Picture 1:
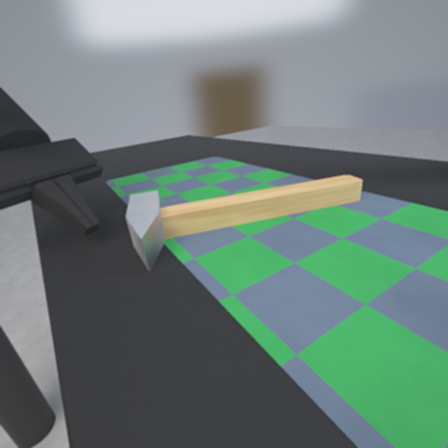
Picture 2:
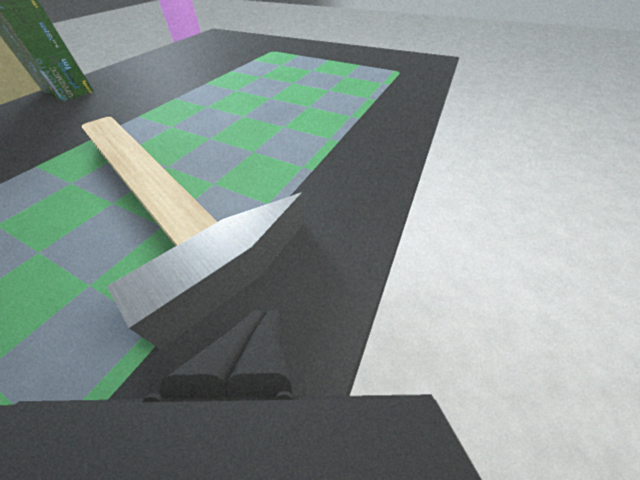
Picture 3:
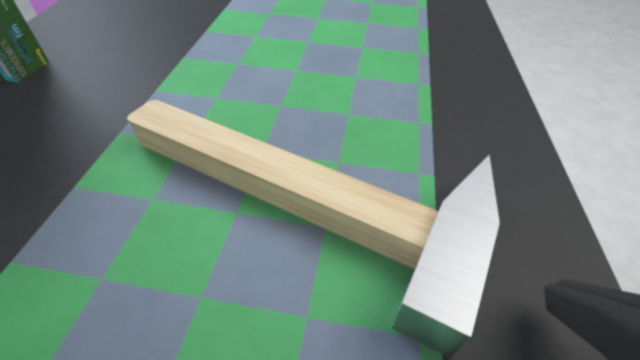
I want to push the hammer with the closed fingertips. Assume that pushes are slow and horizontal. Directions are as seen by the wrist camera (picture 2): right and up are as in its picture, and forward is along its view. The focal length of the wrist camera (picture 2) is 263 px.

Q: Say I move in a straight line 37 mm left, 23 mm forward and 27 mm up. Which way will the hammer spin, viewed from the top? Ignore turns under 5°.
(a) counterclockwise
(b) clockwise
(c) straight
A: c

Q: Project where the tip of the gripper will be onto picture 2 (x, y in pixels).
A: (212, 264)
